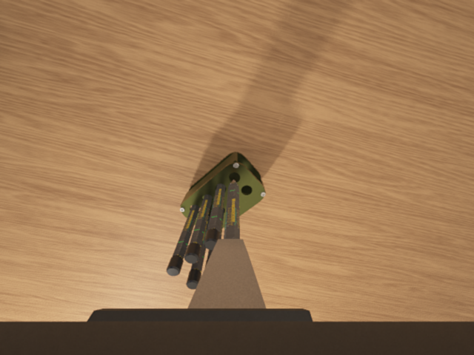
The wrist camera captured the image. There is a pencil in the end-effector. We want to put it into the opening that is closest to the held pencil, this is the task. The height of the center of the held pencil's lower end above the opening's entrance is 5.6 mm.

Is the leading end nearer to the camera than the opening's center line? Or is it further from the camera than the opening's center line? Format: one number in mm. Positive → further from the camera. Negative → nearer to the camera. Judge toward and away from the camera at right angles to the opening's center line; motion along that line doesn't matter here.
0
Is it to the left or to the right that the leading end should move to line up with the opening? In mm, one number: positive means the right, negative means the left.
1
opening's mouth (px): x=234, y=177
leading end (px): x=233, y=180
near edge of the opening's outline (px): x=234, y=172
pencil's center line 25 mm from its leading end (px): x=233, y=192
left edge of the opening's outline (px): x=228, y=177
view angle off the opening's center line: 25 deg
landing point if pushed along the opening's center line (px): x=233, y=177
